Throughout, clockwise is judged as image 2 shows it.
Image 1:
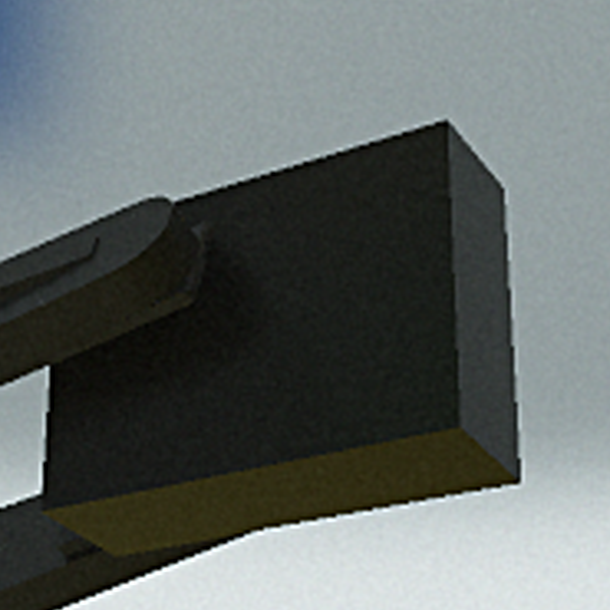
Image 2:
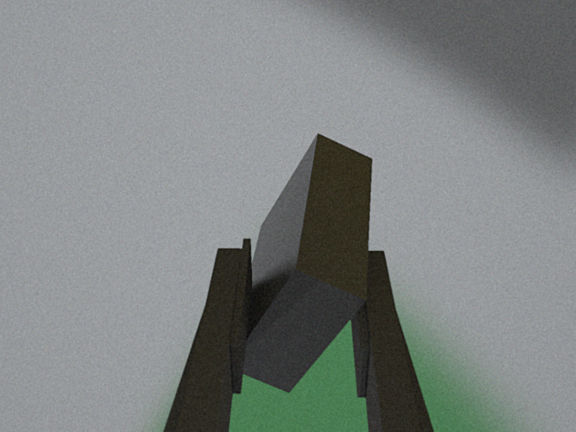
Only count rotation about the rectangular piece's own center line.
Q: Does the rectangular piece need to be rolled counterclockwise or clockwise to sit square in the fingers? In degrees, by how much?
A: counterclockwise, 25°

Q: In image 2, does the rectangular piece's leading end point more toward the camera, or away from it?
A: away

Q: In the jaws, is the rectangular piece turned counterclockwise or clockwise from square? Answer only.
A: clockwise
